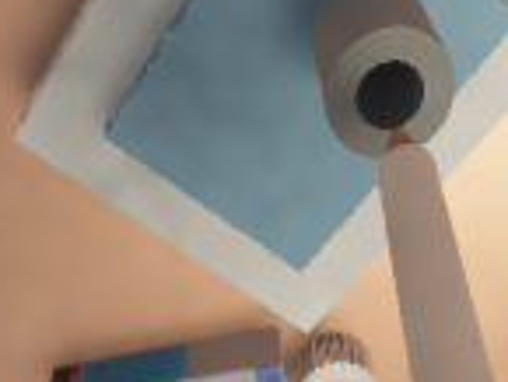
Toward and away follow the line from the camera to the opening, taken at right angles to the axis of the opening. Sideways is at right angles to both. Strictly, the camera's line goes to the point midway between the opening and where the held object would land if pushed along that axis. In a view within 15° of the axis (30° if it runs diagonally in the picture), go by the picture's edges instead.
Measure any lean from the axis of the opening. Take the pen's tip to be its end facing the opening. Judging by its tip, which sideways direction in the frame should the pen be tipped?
Left
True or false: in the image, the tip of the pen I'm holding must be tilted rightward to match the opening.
False
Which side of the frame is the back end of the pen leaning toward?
Left
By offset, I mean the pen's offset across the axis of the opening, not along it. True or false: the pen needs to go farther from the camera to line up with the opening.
False
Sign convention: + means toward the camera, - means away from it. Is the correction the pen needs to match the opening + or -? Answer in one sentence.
The correction is +.
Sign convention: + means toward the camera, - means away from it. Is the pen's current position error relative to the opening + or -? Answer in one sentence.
The error is -.
